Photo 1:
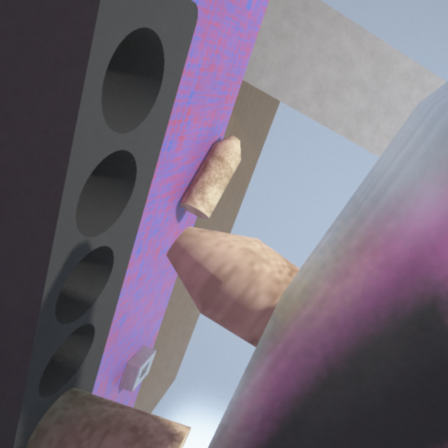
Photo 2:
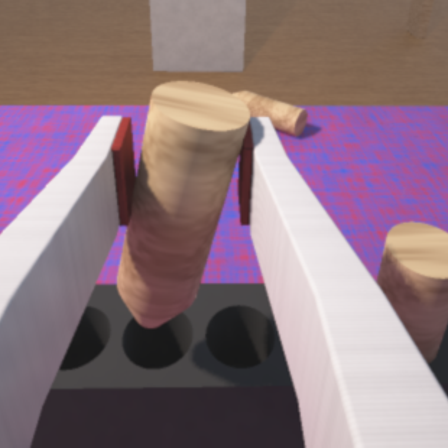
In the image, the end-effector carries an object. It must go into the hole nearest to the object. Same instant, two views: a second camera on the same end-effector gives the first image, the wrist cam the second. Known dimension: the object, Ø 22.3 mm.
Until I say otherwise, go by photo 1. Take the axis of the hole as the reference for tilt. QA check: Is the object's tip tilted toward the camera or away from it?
The tip is tilted 6° toward the camera.
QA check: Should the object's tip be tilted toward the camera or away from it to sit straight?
The tip should be tilted 6° away from the camera.
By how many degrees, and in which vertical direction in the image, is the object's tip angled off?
11° up
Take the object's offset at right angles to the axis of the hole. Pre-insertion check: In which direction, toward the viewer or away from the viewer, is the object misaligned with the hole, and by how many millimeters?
Toward the viewer, 7 mm
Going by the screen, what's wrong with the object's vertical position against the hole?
It's low
